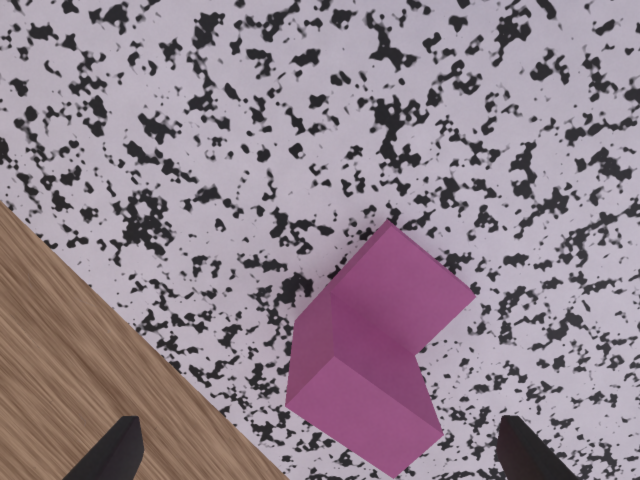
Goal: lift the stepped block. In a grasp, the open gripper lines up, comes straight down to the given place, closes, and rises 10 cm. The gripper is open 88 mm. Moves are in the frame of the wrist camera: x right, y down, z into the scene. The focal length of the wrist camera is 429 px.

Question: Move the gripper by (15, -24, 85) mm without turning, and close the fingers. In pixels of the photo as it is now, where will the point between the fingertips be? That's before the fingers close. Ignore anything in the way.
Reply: (353, 293)

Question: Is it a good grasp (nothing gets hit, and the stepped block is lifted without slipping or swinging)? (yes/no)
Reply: no
